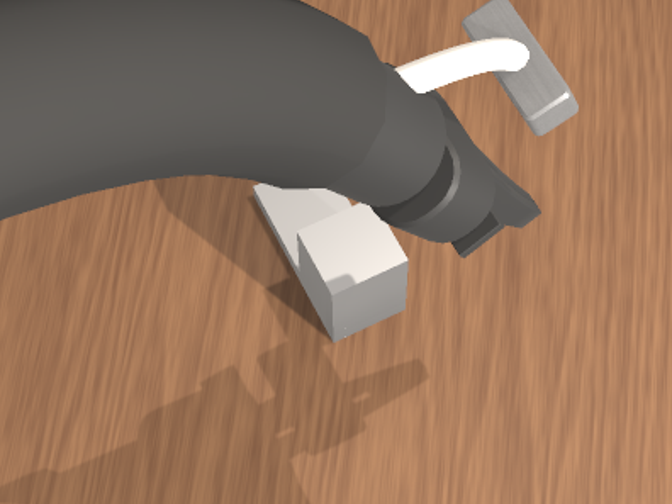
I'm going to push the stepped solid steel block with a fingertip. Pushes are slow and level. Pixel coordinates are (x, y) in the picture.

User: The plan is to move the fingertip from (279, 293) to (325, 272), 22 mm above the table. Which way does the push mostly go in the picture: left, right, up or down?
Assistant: right

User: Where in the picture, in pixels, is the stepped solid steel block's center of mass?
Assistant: (343, 259)

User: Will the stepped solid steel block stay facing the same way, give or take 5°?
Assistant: Yes.
